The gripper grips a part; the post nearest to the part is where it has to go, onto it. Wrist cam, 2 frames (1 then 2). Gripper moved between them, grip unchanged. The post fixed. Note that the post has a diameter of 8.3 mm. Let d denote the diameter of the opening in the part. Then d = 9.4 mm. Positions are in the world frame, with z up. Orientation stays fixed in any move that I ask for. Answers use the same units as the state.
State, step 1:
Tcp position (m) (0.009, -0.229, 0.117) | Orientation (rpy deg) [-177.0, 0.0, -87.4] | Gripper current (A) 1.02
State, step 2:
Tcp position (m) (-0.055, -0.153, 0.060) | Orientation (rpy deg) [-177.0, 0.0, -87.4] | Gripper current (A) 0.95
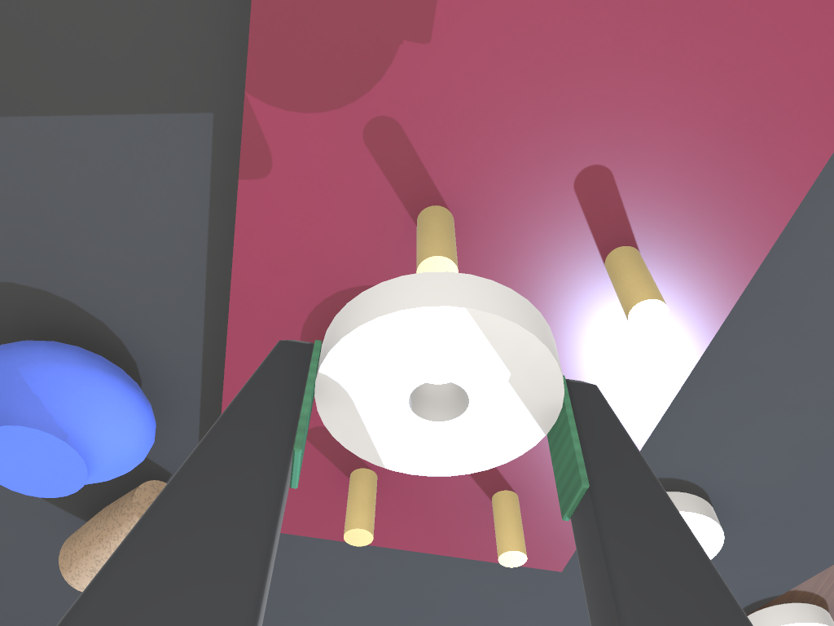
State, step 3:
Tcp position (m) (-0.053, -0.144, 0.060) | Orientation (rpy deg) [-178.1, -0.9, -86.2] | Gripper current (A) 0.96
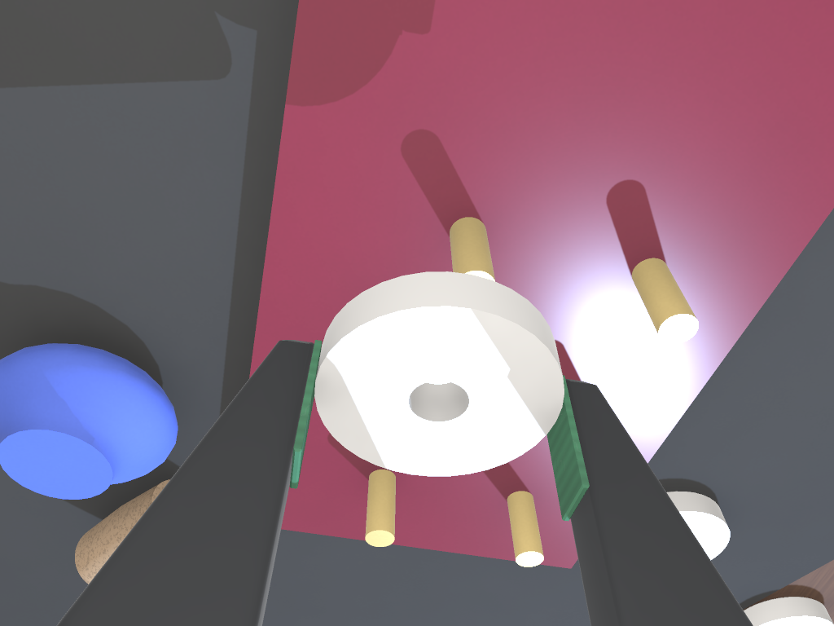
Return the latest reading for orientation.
[-178.1, -0.9, -86.2]

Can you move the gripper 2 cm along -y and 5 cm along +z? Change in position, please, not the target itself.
(0.000, -0.020, 0.050)
